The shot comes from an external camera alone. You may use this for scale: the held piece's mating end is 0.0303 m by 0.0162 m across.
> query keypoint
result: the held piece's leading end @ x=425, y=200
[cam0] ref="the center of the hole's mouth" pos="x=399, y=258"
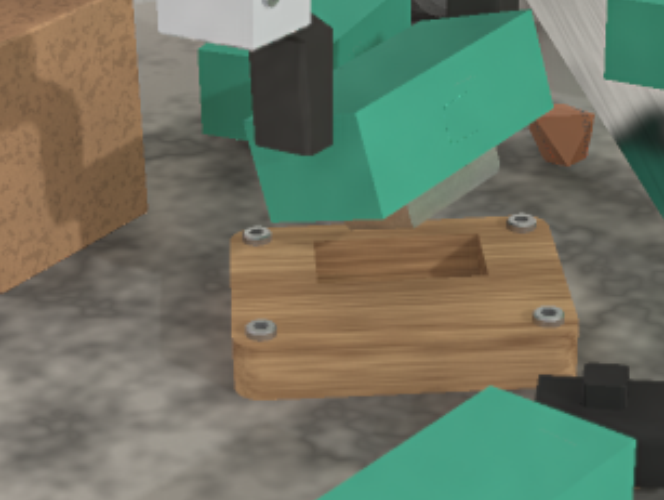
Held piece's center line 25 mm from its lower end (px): x=393, y=78
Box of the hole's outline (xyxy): [313, 233, 488, 283]
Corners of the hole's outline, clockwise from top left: x=313, y=241, x=478, y=233, x=488, y=275, x=317, y=283
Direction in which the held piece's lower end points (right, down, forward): [0.28, 0.90, 0.34]
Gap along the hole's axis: 11.1 mm
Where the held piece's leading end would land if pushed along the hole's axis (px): x=425, y=252
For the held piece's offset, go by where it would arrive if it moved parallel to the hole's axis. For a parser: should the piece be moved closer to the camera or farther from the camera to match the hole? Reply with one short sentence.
It should be moved closer to the camera.
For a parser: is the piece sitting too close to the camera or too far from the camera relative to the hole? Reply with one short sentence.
It is too far from the camera.
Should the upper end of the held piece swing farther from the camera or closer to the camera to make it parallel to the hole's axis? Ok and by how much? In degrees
Closer, 8°
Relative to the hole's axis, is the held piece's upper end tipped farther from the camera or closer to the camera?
Farther
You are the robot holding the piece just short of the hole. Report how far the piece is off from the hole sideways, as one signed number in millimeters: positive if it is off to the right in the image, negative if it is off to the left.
+5.1 mm
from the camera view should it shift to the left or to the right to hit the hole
to the left
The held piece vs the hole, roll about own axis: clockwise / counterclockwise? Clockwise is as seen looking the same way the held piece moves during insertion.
Counterclockwise
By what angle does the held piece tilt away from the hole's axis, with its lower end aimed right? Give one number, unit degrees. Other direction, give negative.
14
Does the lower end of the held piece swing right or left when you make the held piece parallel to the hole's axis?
Left
